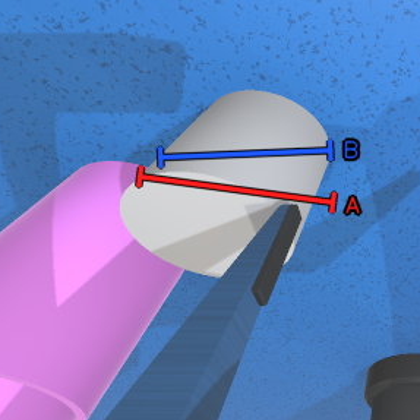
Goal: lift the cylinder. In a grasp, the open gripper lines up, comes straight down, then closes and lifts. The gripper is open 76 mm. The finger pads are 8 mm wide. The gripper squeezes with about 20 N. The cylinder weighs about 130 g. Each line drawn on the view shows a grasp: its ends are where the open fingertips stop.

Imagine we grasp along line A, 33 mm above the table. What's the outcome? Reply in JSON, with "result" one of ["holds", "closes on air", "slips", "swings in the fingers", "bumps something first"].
{"result": "holds"}
